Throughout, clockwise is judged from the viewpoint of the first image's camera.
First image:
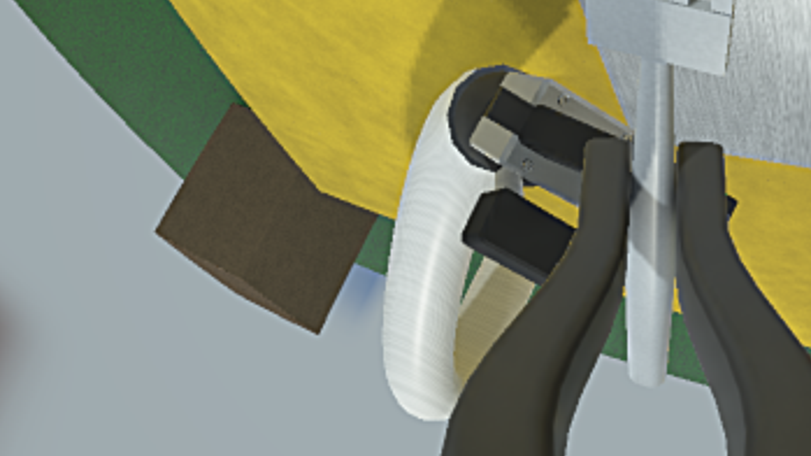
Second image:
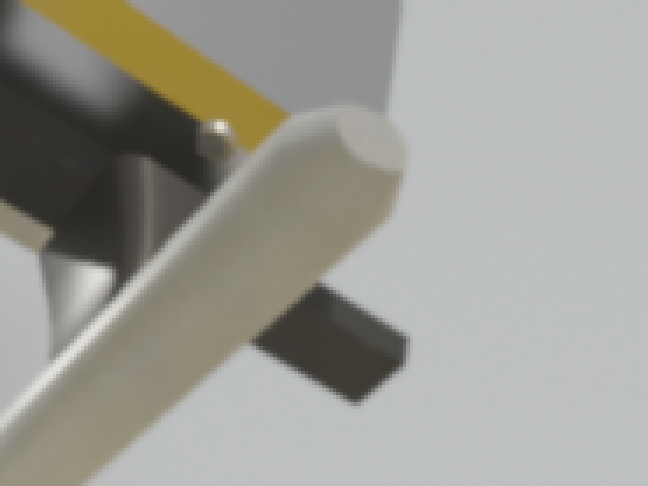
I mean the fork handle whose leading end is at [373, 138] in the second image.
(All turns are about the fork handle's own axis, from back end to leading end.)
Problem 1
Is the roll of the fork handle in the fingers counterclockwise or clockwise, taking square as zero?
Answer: clockwise
